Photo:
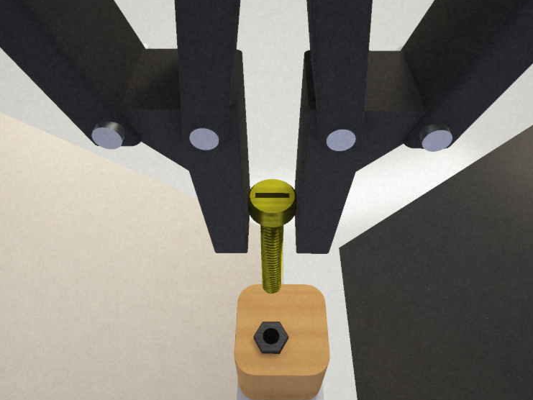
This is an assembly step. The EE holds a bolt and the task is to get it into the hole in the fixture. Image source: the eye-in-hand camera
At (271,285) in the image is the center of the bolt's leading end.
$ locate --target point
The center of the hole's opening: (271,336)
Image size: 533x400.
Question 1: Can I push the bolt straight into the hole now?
Yes. It's lined up and straight, so slide it straight in.
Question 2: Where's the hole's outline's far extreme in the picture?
(271,327)
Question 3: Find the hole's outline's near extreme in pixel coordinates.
(271,344)
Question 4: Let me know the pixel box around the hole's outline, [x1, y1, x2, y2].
[262, 328, 279, 344]
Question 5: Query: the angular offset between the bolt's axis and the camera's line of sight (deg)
28°
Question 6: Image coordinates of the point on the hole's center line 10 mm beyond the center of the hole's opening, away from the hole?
(271,325)
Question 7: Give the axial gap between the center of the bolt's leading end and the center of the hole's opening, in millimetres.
40.0 mm
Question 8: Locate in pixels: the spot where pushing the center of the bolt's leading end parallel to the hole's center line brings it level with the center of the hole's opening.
(271,336)
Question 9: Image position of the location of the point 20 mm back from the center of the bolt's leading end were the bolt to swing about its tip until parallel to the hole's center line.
(272,250)
